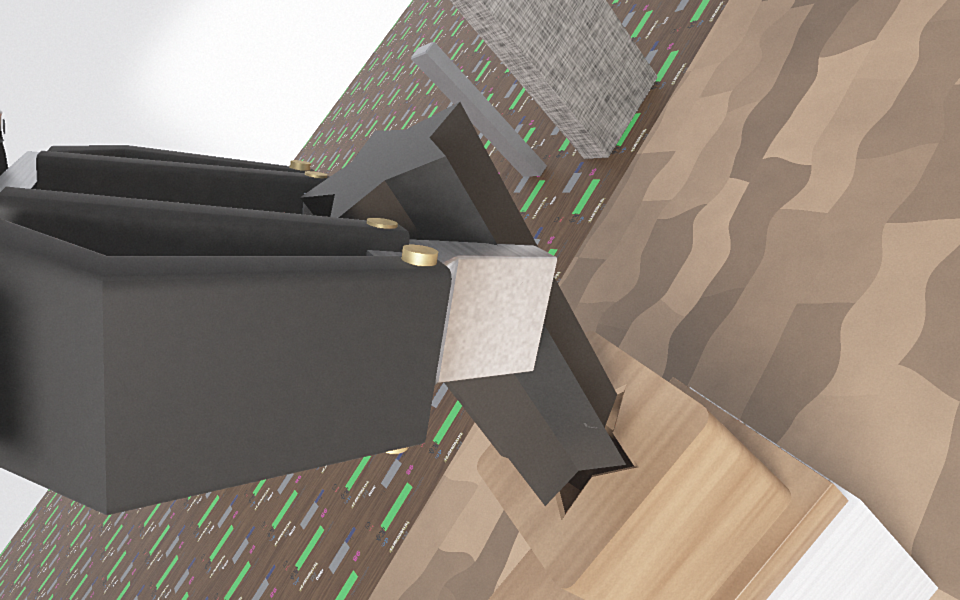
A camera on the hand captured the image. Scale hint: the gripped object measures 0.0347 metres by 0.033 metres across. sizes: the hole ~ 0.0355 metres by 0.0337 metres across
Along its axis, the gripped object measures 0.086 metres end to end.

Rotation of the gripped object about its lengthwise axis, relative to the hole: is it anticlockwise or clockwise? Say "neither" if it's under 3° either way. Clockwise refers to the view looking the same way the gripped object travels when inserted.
neither
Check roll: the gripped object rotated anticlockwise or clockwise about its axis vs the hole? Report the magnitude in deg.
2° anticlockwise
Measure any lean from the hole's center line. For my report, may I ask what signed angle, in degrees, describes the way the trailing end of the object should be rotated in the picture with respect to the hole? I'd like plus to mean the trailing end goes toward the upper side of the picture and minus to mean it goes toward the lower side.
-14°
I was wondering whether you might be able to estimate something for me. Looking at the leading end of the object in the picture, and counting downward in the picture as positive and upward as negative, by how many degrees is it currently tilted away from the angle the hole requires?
+14°
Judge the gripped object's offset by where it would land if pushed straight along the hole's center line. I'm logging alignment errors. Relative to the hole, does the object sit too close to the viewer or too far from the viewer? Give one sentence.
It sits too close to the viewer.
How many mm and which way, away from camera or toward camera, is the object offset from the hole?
3.9 mm toward the camera.
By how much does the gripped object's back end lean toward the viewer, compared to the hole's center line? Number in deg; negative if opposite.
4
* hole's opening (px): (577, 443)
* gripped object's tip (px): (565, 440)
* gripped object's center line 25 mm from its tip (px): (524, 379)
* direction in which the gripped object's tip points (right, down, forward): [0.46, 0.70, 0.55]
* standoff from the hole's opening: 8.3 mm
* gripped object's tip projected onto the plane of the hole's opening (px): (583, 454)
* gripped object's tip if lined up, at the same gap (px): (559, 430)
